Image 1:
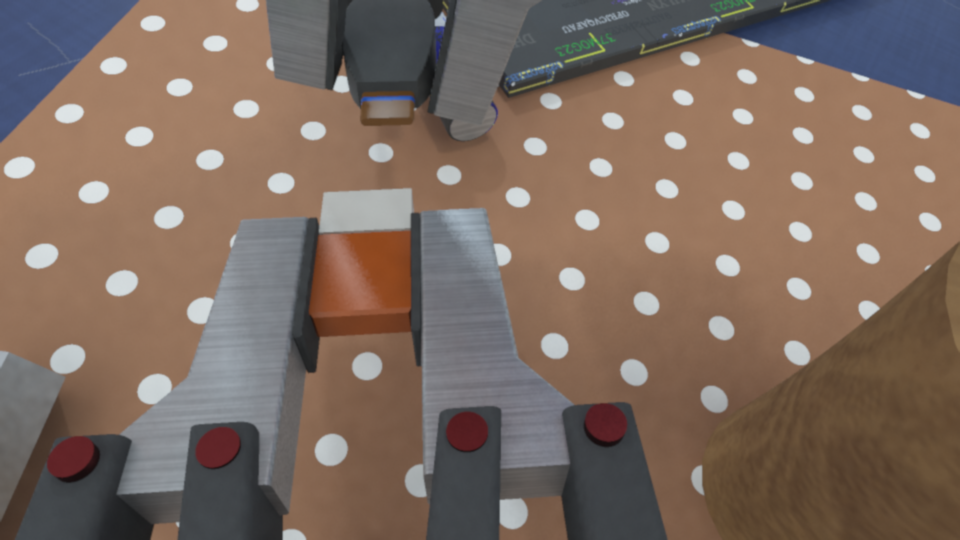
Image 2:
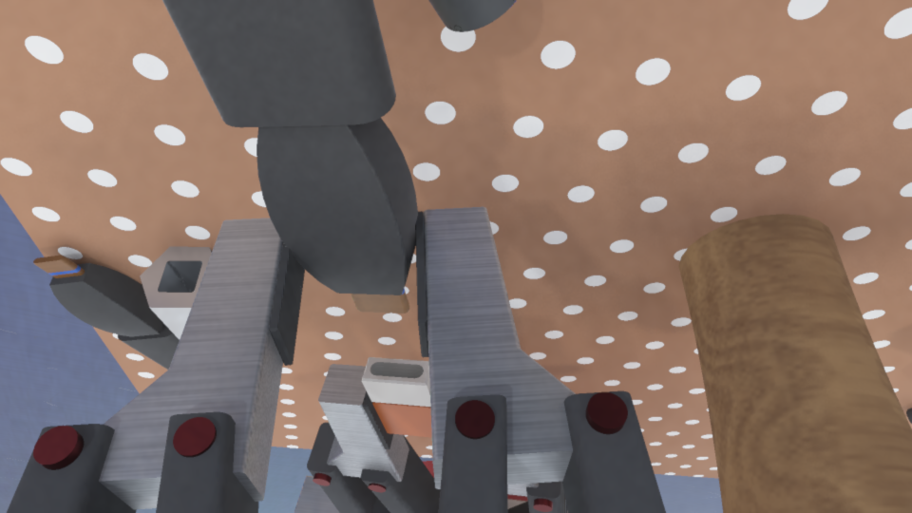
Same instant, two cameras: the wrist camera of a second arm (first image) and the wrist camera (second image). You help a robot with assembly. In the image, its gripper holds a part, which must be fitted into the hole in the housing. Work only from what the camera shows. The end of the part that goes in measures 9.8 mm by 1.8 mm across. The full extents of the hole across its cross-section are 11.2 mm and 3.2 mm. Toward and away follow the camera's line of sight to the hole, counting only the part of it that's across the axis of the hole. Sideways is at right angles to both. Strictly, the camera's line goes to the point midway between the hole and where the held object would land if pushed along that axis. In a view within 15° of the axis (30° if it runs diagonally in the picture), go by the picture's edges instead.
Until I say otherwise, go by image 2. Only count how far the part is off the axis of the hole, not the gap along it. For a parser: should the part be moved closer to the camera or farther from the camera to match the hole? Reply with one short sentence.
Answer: It should be moved farther from the camera.
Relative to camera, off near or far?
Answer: Near
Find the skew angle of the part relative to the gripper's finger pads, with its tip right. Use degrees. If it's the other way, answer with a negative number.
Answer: 7
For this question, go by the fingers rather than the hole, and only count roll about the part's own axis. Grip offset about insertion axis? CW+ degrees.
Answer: +12°
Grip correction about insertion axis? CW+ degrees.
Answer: -12°
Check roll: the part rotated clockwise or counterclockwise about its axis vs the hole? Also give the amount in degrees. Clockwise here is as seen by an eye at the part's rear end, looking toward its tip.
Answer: 1° counterclockwise
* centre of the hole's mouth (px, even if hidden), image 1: (370, 201)
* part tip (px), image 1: (387, 121)
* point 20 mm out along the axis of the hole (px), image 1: (374, 123)
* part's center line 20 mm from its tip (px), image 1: (389, 59)
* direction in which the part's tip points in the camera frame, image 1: [0.06, 0.77, -0.64]
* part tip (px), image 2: (383, 308)
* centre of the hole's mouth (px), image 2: (396, 369)
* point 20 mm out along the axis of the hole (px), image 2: (372, 309)
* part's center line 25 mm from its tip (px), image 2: (344, 204)
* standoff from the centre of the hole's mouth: 20.5 mm
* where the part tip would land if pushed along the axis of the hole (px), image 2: (407, 370)
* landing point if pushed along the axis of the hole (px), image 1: (384, 200)
